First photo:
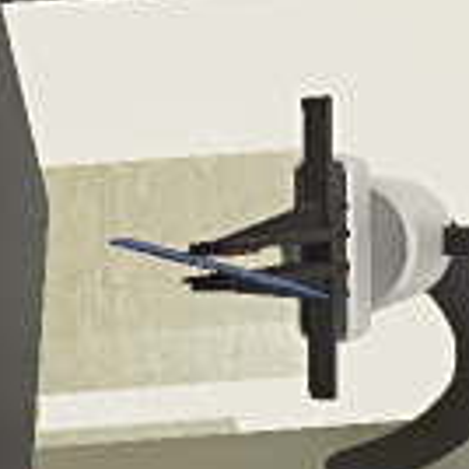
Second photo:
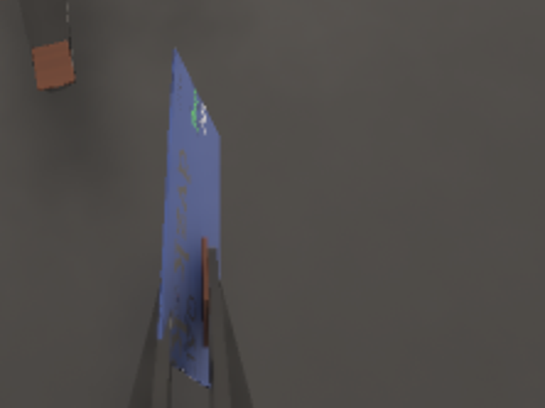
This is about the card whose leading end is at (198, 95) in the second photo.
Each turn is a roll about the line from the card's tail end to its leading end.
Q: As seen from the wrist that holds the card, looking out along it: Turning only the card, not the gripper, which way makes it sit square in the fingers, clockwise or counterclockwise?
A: clockwise
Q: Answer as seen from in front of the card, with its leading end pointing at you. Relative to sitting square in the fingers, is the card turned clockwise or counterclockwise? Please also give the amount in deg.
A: 17° clockwise
